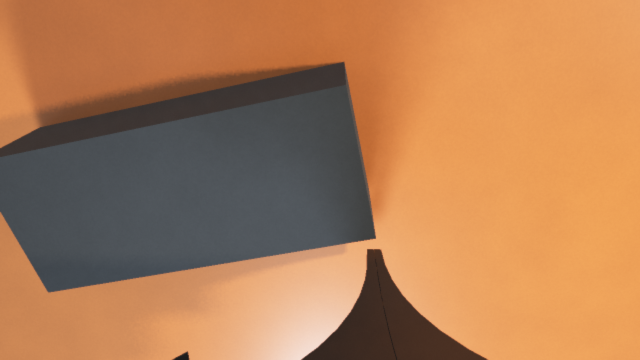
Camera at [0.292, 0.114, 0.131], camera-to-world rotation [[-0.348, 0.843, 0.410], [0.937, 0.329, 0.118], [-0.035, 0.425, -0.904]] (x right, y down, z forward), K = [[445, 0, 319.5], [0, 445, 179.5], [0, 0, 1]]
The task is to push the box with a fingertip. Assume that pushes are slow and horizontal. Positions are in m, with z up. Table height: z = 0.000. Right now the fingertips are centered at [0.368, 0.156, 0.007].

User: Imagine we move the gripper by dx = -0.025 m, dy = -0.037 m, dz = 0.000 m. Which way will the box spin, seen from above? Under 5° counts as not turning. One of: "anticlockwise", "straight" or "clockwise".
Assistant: anticlockwise

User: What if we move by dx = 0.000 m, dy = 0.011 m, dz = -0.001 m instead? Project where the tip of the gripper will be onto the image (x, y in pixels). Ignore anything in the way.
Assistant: [402, 261]
